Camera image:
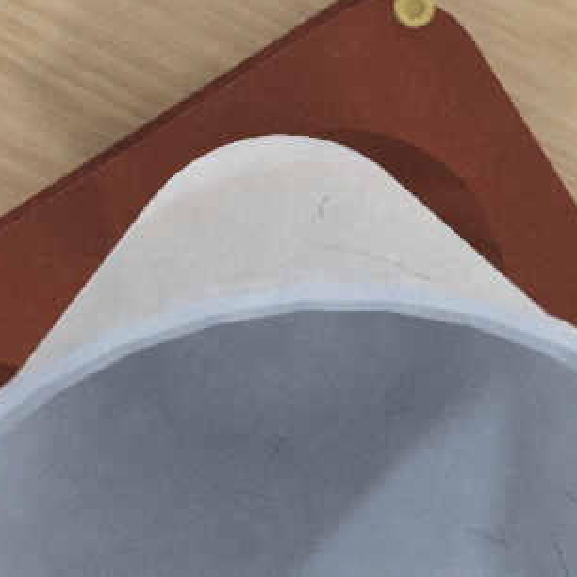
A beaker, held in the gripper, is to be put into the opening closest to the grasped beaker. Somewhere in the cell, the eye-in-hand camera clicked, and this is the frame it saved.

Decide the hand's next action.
Tilt the beaker's tail end 5 degrees left, pivoting on its leading end. Shift the beaker 10 mm right and 6 mm away from the camera. Then push it straight in.
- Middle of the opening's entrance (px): (339, 289)
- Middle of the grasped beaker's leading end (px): (281, 290)
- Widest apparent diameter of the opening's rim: 329 px
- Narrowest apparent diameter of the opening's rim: 312 px
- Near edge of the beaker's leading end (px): (289, 135)
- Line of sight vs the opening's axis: 22 degrees
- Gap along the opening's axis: 16 mm
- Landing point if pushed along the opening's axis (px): (286, 255)
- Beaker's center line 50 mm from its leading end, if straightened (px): (255, 476)
